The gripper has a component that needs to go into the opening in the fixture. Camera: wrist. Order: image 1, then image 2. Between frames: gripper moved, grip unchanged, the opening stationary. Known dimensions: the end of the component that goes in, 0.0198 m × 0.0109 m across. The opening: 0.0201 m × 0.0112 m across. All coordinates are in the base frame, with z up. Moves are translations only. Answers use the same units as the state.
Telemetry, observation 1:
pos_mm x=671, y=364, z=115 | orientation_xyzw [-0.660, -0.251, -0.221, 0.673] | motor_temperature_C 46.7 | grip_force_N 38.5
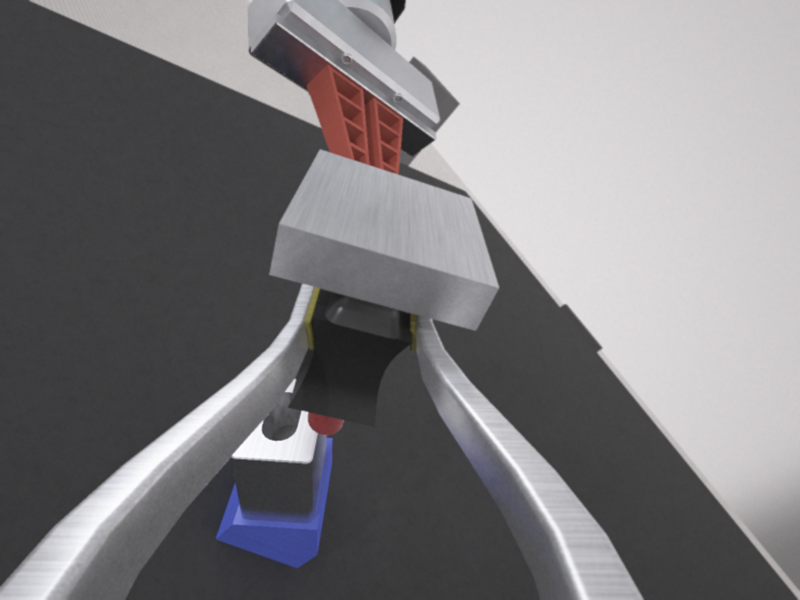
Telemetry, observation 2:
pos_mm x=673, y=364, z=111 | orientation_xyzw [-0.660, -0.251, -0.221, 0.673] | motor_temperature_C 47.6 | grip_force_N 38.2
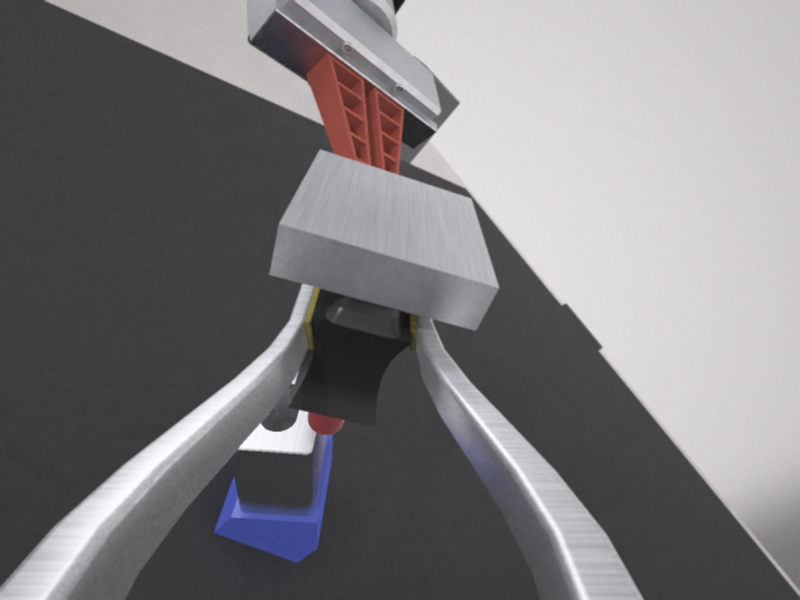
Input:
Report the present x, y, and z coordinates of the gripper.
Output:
x=673, y=364, z=111
